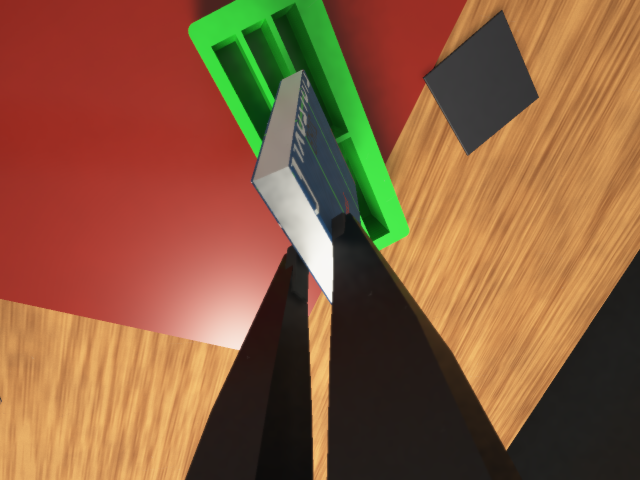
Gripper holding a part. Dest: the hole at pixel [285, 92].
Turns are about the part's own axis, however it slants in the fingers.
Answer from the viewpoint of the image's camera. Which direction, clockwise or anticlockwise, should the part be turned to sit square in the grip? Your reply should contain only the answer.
anticlockwise
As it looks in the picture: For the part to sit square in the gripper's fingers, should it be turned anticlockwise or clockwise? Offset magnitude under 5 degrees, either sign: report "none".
anticlockwise
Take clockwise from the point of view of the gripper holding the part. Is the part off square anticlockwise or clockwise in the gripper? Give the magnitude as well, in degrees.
14 degrees clockwise
